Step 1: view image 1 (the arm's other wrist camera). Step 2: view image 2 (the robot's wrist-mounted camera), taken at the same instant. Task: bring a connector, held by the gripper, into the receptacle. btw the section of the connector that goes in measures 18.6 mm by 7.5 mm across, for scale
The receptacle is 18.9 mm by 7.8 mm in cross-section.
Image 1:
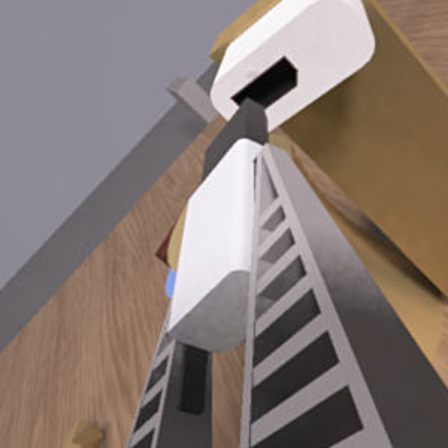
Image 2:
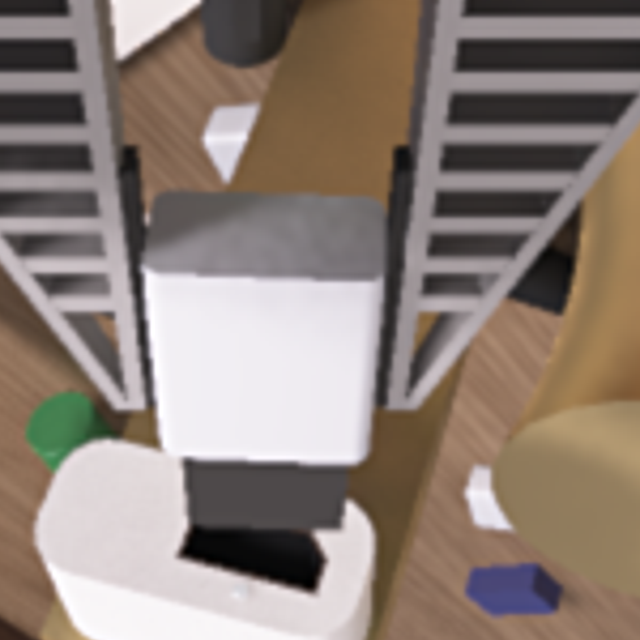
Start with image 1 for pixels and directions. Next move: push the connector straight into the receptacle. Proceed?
No. Swing the connector's back end 7 deg left and 5 deg toward the camera, pivoting on its tip. Twist it 15 deg clockwise, as seen from its back end. Move the connector 4.8 mm right and 1.1 mm toward the camera. Then guide it straight in.
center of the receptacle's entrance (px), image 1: (267,88)
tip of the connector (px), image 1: (239,131)
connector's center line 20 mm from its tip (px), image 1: (235,196)
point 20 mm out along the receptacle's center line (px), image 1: (260,128)
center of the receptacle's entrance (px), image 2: (255,547)
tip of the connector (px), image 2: (266,503)
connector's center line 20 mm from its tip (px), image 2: (266,398)
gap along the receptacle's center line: 21.4 mm
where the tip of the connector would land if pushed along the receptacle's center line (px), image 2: (274,575)
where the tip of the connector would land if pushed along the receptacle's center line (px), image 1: (249,88)
